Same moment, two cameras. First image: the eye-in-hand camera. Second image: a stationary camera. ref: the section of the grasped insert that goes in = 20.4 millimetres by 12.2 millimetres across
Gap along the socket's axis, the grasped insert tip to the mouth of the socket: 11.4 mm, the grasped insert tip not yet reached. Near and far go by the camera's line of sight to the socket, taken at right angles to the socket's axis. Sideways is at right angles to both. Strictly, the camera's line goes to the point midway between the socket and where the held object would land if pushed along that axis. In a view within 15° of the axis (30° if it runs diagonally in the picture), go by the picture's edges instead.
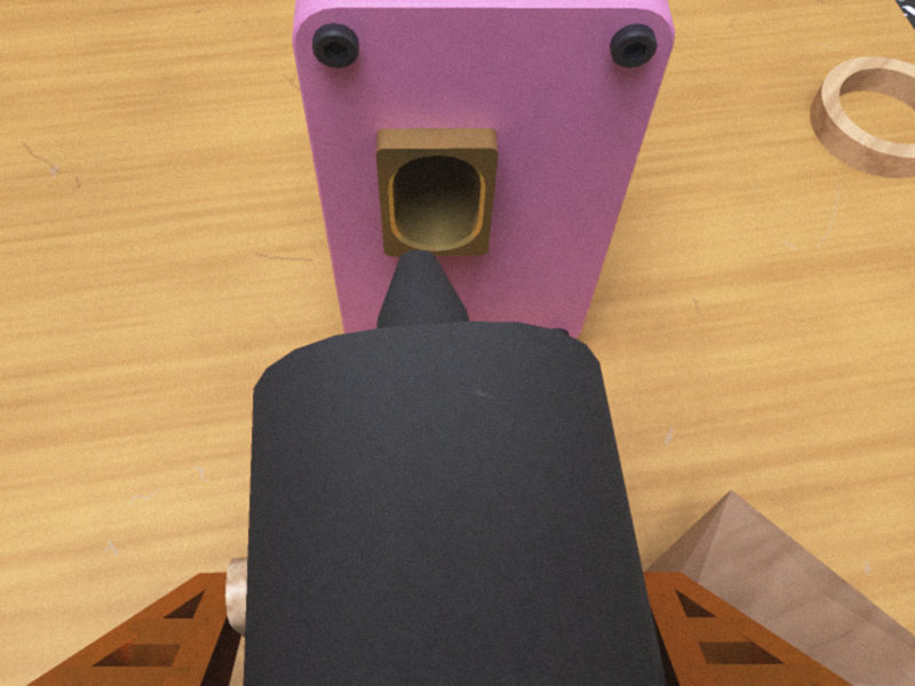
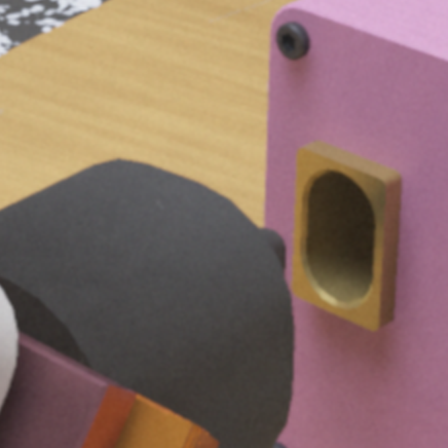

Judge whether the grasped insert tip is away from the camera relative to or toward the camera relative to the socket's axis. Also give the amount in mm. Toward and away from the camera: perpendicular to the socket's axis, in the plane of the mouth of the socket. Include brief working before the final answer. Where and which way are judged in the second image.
The second image: tip at (271, 256), socket at (337, 239)
The first image: tip at (417, 268), socket at (436, 207)
Let g be the gap along the axis, d the offset away from the second image's camera, and s the offset downward in the second image
s ≈ -2.2 mm
In the second image it looks 9.7 mm out along the axis: 0.72 g + 0.69 d = 9.7
In the first image it looks -3.0 mm across the axis (right is positive): -0.79 d + 0.61 s = -3.0
Solving: g = 11.5 mm, d = 2.1 mm
=> away, 2.1 mm
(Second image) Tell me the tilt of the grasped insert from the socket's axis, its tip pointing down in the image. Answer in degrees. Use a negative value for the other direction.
-2
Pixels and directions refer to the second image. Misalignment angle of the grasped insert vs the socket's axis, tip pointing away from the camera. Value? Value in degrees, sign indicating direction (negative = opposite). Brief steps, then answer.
Tip at (271, 256)
30 mm back along its center line: (138, 331)
If it were straight, that would be at (128, 327)
The difference has a component of 6.6 px toward the camera
At about 4.51 px/mm, that's 6.6 / 4.51 = 1.5 mm
Its back end leans asin(1.5 / 30) = 3° that way, so its tip points away from the camera
=> 3
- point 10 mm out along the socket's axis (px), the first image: (438, 261)
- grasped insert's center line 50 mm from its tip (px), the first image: (448, 628)
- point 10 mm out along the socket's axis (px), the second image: (293, 261)
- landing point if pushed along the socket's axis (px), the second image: (322, 230)
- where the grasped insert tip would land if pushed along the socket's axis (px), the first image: (416, 205)
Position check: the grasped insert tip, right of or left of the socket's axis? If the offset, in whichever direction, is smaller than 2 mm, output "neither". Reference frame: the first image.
left
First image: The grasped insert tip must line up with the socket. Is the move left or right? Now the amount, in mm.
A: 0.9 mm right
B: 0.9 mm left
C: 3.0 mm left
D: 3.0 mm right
D
